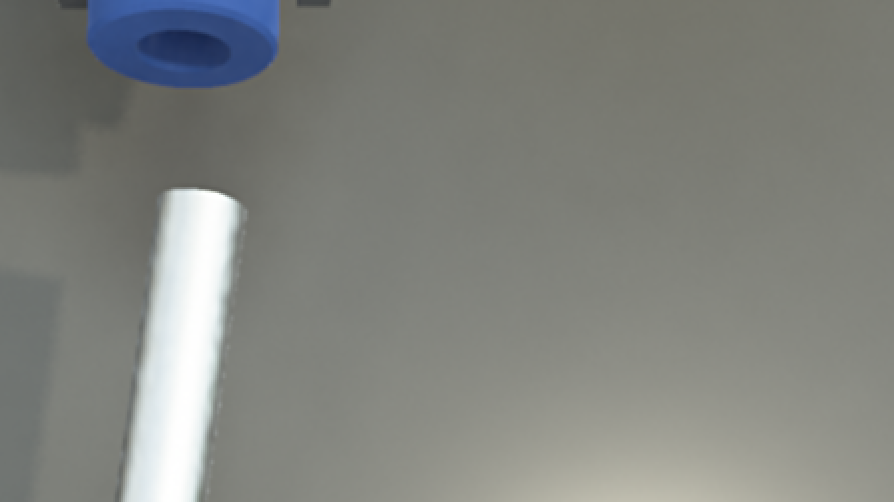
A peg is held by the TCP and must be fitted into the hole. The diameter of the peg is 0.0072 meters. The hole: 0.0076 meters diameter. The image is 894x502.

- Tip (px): (202, 205)
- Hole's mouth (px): (183, 52)
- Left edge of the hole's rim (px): (134, 49)
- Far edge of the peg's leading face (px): (201, 219)
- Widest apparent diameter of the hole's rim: 96 px
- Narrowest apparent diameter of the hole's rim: 42 px
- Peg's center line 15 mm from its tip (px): (176, 388)
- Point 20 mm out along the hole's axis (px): (176, 304)
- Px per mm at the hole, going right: 12.7
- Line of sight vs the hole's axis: 66 degrees
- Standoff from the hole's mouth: 11.4 mm
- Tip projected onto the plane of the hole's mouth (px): (205, 66)
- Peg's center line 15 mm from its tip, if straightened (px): (197, 390)
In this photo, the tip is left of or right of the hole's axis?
Right
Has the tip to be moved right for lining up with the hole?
No
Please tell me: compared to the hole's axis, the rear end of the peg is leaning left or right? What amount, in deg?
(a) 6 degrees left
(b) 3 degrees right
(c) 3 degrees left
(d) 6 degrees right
a
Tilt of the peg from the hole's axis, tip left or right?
Right
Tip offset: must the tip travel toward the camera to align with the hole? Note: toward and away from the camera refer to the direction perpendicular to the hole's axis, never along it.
Yes
